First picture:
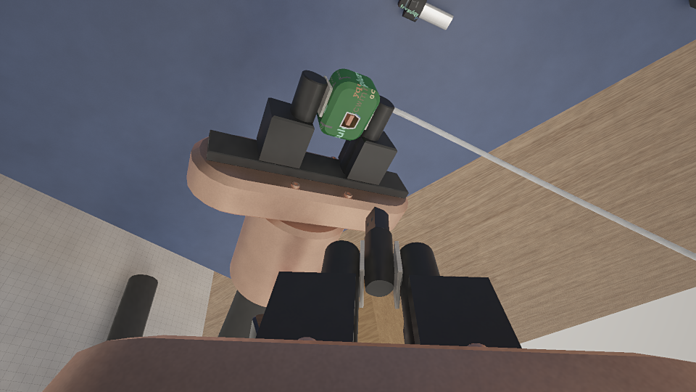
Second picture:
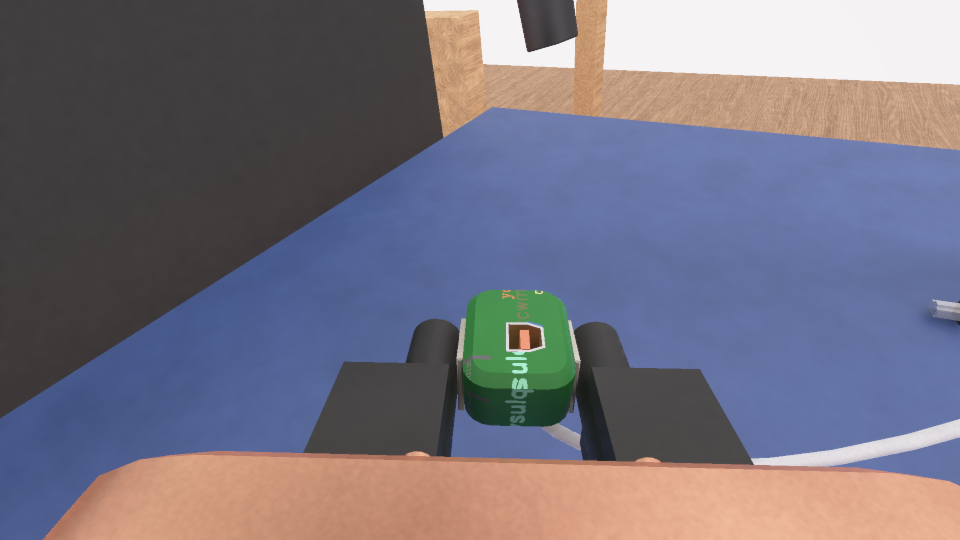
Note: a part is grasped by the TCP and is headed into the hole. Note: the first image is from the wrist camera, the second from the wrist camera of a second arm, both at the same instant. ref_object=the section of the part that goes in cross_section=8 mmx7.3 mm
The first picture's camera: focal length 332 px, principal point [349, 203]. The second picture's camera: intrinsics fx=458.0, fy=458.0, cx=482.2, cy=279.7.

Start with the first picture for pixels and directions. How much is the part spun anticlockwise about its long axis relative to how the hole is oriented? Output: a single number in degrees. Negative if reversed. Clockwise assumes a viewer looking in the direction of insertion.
-1
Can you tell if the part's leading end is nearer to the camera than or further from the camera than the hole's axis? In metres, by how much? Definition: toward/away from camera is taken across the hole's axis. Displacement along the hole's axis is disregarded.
0.0026 m further
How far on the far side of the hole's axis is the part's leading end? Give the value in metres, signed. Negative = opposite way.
0.0026
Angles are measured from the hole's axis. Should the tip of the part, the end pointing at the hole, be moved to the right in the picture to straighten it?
No
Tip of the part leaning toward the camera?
No
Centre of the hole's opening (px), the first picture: [350, 121]
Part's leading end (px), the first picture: [377, 215]
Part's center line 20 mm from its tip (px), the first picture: [378, 251]
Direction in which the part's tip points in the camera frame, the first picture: [0.04, -0.68, 0.74]
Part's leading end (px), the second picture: [551, 39]
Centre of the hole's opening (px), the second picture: [525, 336]
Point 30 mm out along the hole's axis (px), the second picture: [533, 228]
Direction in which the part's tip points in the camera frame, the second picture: [0.27, 0.76, 0.59]
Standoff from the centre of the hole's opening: 0.0640 m
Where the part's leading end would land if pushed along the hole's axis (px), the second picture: [526, 347]
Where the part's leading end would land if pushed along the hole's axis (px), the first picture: [347, 126]
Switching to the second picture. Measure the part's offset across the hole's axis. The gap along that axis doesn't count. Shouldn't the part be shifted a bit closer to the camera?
No
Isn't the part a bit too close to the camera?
Yes
